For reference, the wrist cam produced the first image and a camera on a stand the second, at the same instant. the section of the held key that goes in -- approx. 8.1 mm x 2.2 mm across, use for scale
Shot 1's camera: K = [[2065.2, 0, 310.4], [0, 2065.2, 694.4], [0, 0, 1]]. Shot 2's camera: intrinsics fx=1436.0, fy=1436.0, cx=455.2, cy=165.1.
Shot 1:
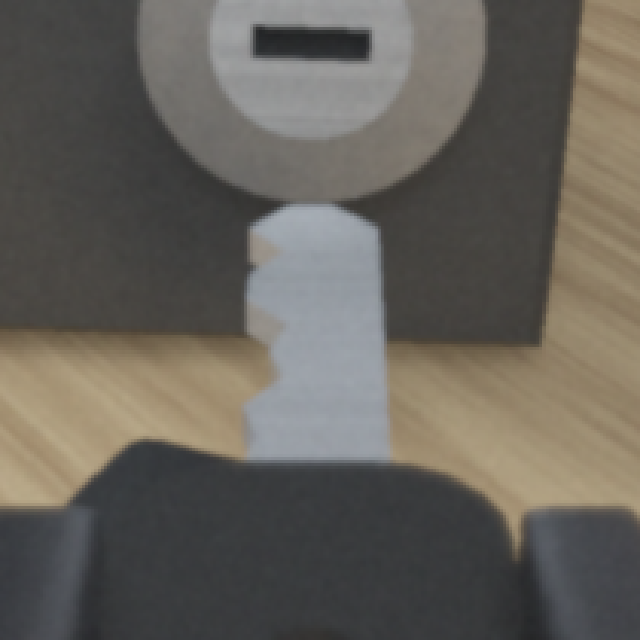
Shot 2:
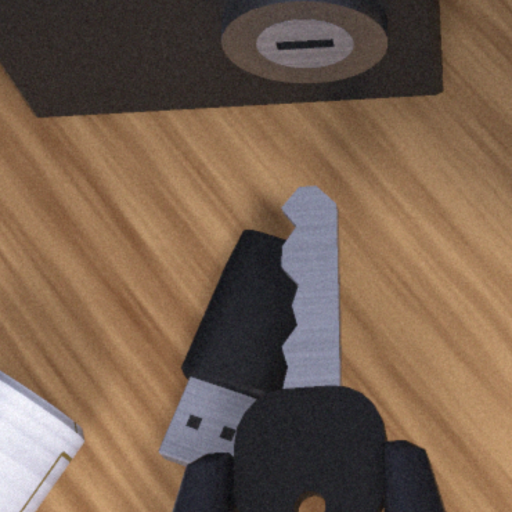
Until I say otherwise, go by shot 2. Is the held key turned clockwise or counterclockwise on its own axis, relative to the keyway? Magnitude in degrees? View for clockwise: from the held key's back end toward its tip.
2° counterclockwise

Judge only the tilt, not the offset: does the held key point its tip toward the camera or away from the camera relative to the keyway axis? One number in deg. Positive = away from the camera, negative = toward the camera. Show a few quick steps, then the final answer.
If it were straight, the held key would be seen about 66° from end-on
It's seen about 66° from end-on
Its back end leans 66 - 66 = 0°
Answer: 0

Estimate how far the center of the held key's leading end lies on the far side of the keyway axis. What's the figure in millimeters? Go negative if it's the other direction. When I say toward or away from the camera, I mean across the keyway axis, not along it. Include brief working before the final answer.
Shot 2: tip at [308, 189], keyway at [305, 44]
Shot 1: tip at [310, 221], keyway at [311, 43]
Let g be the gap along the axis, d the offset away from shot 2's camera, and s the offset to the right in shot 2
s ≈ 0.5 mm
In shot 2 it looks 20.2 mm out along the axis: 0.87 g + 0.49 d = 20.2
In shot 1 it looks 10.5 mm out along the axis: 0.38 g + 0.91 d + 0.14 s = 10.5
Solving: g = 21.9 mm, d = 2.3 mm
Answer: 2.3

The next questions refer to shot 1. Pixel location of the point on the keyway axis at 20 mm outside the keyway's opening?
[309, 173]

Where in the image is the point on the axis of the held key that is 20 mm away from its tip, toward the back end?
[310, 394]

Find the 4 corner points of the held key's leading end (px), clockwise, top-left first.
[291, 205], [330, 205], [330, 237], [291, 237]

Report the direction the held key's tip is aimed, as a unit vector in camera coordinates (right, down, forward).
[0.00, -0.64, 0.77]

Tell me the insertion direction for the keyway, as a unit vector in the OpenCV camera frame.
[0.01, -0.64, 0.77]

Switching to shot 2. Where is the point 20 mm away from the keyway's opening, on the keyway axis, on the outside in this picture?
[305, 169]

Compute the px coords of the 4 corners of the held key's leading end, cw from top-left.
[298, 186], [316, 185], [318, 191], [301, 193]

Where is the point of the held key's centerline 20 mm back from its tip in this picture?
[310, 325]

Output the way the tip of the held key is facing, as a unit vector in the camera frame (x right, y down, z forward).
[-0.05, -0.91, 0.42]

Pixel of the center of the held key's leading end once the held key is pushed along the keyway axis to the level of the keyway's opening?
[308, 51]

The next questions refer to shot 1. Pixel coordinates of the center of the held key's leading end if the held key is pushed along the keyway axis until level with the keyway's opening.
[313, 74]
